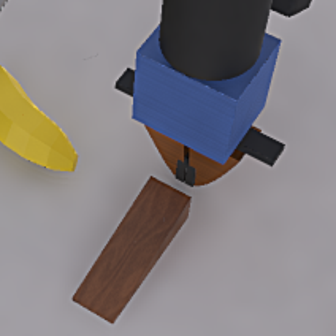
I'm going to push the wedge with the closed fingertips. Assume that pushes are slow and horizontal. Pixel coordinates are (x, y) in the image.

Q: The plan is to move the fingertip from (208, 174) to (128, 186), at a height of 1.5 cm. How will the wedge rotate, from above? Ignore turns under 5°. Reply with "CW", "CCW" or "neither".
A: CCW
